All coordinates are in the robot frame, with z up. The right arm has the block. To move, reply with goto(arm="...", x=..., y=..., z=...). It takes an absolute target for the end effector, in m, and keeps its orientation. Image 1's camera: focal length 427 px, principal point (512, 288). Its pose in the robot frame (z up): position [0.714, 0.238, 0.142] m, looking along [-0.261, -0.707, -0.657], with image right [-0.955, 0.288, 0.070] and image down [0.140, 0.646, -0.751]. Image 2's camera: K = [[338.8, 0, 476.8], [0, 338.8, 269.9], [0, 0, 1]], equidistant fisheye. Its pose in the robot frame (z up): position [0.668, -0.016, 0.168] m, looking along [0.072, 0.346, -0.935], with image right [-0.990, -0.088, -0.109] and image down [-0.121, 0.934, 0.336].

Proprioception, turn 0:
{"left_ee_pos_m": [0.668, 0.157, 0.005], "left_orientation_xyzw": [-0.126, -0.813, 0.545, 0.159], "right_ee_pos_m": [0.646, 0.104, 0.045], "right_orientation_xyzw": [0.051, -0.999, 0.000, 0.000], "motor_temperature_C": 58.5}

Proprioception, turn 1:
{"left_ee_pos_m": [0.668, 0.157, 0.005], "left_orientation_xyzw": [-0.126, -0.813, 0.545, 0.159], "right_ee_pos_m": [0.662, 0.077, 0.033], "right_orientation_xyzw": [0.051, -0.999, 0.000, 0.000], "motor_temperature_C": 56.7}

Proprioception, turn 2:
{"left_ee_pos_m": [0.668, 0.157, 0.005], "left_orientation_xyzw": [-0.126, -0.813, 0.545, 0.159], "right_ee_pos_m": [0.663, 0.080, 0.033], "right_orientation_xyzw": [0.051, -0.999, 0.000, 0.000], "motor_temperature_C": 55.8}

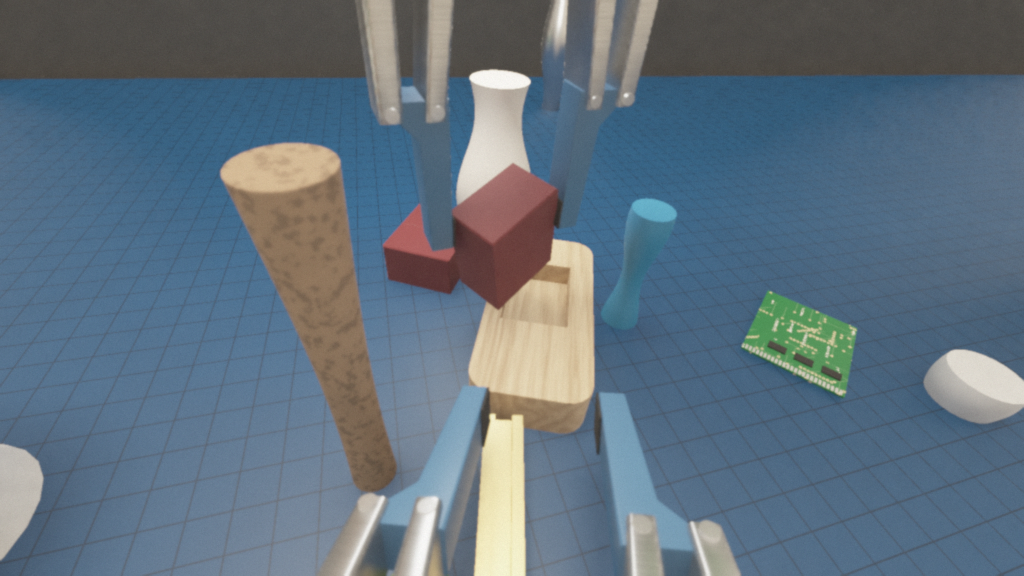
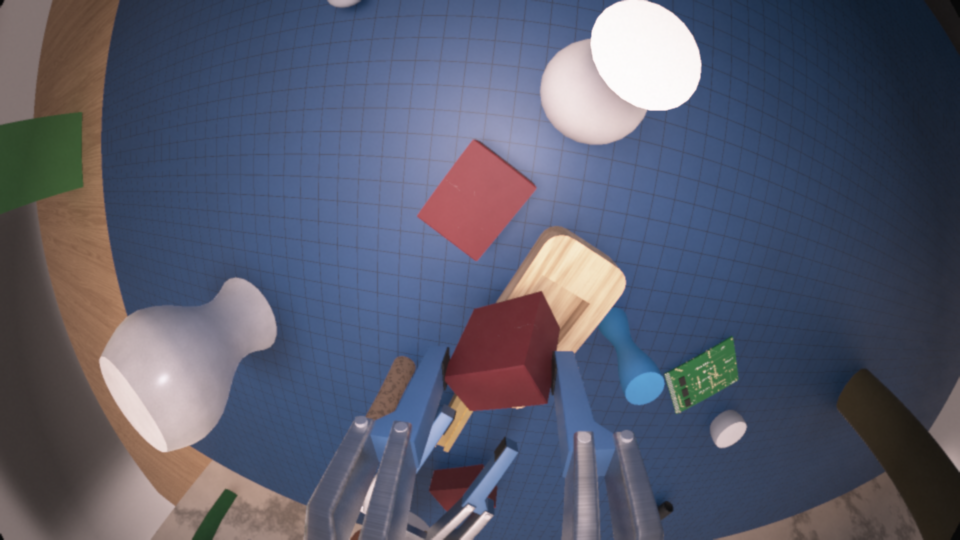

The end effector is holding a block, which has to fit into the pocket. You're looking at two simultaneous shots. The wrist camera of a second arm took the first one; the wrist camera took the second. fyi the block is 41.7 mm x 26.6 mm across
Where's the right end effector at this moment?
[0.663, 0.080, 0.033]

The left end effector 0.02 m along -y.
goto(arm="left", x=0.668, y=0.137, z=0.005)
